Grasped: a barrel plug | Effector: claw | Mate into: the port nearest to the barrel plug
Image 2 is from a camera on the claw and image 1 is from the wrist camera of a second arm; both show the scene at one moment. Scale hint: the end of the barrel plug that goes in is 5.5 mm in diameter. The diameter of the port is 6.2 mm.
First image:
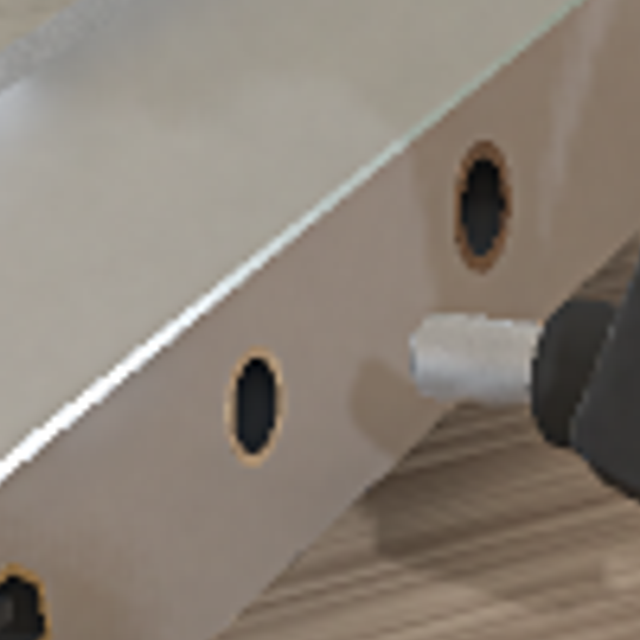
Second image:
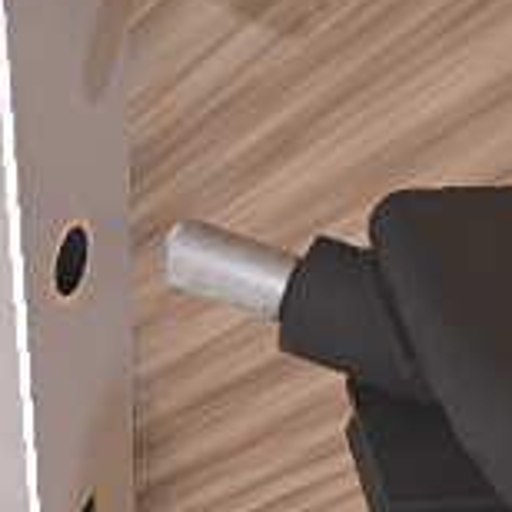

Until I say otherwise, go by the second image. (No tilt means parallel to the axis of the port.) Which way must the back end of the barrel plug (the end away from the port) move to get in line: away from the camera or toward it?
Toward it
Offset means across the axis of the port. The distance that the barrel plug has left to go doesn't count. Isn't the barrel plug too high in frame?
Yes
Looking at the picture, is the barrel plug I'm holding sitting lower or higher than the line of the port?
higher
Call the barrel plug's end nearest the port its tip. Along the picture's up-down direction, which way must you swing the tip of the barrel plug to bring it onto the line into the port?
Downward
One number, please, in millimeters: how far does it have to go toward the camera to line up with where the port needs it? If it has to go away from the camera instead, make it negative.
-4.4 mm
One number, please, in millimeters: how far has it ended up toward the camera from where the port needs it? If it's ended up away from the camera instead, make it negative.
+4.4 mm
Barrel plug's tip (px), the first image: [425, 353]
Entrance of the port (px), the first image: [254, 405]
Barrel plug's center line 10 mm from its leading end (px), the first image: [557, 371]
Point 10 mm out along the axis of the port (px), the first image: [394, 415]
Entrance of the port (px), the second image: [71, 261]
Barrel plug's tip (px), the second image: [170, 247]
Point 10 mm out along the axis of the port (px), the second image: [178, 285]
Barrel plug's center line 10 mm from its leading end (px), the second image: [288, 288]
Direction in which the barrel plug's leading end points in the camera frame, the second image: [-0.90, -0.34, 0.29]
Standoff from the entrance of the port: 10.2 mm
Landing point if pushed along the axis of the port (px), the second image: [56, 223]
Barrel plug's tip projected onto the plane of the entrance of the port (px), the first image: [283, 344]
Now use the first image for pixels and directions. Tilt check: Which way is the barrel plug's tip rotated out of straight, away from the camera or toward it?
The tip is rotated 8° away from the camera.
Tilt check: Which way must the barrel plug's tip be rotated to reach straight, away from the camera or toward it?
The tip must be rotated 8° toward the camera.
